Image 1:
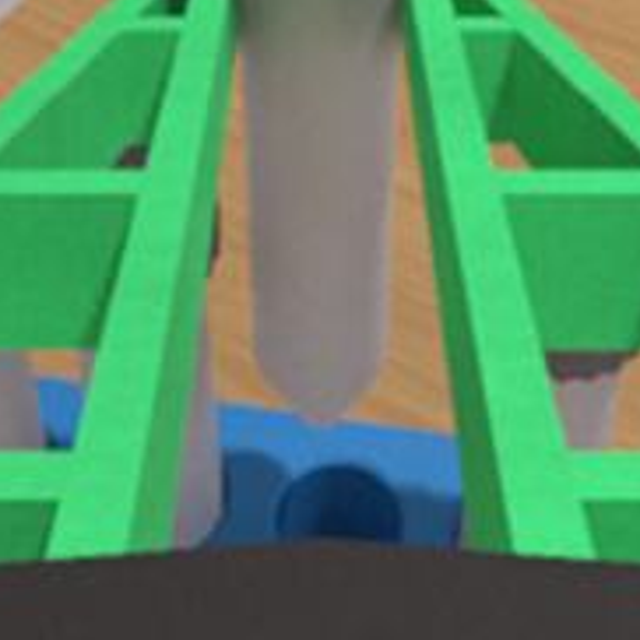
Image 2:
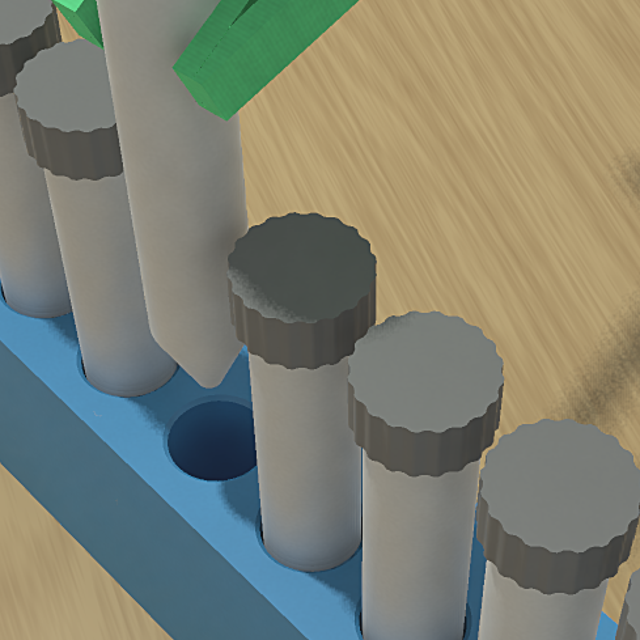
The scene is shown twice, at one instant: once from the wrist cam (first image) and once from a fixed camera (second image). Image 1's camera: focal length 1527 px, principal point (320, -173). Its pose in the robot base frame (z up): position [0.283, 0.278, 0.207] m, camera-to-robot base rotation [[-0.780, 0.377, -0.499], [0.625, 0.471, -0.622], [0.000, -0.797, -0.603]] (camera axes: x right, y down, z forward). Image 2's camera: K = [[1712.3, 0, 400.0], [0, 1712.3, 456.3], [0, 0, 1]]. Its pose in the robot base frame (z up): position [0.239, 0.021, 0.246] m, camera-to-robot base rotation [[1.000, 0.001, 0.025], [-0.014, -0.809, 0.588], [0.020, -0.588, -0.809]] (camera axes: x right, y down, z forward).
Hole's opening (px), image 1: (338, 520)
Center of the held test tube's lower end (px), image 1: (320, 414)
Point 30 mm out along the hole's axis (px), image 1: (340, 391)
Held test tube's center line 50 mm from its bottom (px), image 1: (320, 146)
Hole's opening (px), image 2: (217, 437)
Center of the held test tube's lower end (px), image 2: (209, 378)
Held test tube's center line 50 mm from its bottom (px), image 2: (181, 150)
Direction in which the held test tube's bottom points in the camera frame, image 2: [-0.01, 0.58, 0.81]
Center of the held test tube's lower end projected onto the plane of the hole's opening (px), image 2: (218, 454)
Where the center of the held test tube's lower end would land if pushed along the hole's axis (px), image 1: (320, 501)

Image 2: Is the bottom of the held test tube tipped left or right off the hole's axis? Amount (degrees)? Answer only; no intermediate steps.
0°

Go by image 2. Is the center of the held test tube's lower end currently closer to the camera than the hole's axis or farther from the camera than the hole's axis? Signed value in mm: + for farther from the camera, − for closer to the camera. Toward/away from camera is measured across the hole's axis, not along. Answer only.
-4

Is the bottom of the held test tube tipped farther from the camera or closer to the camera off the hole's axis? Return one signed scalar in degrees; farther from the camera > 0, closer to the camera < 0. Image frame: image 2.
0

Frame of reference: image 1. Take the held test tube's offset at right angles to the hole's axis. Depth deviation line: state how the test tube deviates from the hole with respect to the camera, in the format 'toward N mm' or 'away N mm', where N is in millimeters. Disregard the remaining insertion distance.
away 3 mm

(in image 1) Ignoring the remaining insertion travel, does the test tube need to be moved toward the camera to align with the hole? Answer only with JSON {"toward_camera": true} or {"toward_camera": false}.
{"toward_camera": true}
